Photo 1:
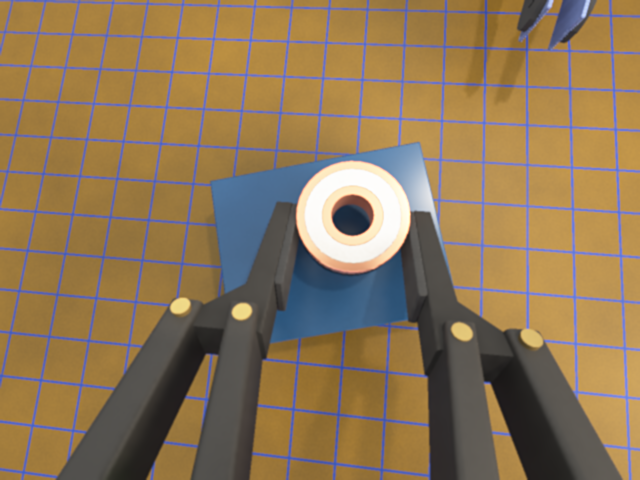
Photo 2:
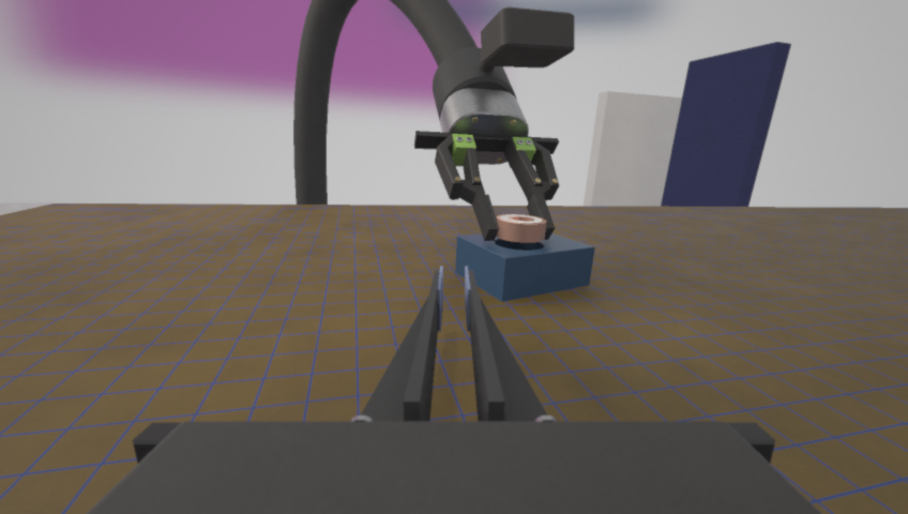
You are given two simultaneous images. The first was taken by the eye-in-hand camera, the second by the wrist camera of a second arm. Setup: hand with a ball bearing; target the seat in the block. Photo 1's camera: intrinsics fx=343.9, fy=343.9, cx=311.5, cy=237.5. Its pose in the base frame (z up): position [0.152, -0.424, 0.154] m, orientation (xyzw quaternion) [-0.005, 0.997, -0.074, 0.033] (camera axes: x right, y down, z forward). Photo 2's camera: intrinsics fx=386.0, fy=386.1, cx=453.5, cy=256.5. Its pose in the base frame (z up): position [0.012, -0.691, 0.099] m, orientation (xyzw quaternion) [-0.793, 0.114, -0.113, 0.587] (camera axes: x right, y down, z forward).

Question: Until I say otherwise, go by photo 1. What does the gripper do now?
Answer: It's lined up and straight, so guide it straight in.
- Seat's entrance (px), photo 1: [349, 225]
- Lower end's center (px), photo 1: [350, 223]
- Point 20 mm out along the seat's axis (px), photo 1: [352, 213]
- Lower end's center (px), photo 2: [519, 236]
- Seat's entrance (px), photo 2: [518, 243]
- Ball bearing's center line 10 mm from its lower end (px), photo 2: [520, 222]
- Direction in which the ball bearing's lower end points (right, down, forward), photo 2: [-0.04, 0.96, 0.28]
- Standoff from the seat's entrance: 5.3 mm
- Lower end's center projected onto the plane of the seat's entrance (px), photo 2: [518, 243]
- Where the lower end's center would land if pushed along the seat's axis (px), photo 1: [349, 225]
